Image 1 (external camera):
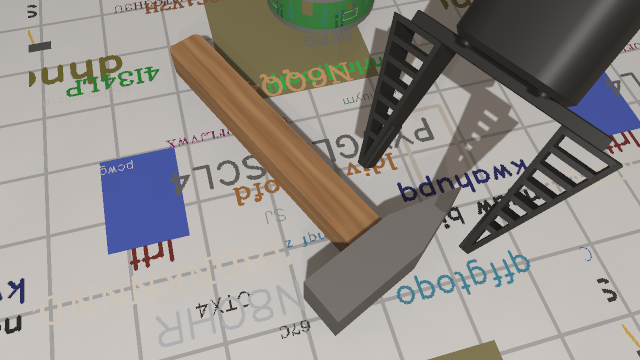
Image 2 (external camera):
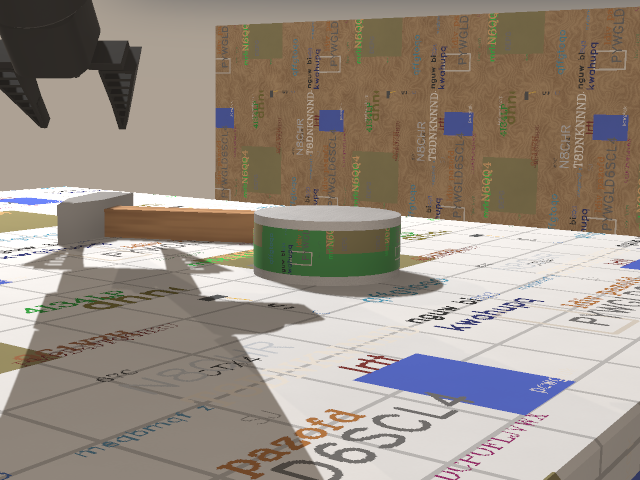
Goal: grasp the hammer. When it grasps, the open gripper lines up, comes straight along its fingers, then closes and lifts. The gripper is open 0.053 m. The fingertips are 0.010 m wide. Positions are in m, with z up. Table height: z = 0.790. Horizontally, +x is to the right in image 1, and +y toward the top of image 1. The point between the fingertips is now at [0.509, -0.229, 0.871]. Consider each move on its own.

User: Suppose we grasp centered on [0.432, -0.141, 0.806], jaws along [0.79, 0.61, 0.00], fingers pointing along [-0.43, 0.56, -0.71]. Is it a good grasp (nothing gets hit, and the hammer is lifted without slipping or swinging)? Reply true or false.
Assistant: false

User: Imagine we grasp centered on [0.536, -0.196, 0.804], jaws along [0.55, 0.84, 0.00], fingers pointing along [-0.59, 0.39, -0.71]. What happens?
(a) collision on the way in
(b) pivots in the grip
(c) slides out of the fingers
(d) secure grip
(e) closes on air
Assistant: a

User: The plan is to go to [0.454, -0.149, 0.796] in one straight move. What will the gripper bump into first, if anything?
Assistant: The hammer
